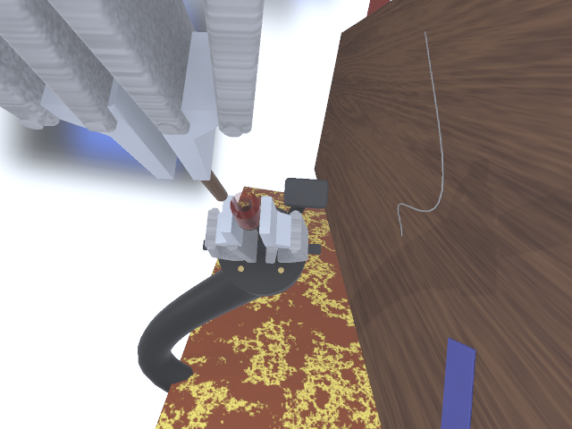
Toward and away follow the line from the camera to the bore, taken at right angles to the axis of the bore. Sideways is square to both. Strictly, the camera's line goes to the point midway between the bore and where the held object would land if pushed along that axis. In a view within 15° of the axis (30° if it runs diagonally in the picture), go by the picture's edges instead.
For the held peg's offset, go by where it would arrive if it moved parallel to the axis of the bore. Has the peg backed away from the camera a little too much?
Yes

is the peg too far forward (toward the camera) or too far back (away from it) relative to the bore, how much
too far back, 8.8 mm

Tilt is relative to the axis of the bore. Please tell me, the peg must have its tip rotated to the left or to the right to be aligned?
To the left.

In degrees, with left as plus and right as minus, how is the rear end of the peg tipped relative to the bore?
+3°

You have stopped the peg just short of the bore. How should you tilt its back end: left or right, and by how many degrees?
Right, 3°

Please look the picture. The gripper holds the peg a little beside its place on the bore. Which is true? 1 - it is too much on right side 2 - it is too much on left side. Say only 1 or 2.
2

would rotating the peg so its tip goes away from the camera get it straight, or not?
no

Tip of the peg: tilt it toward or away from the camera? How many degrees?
Toward, 2°
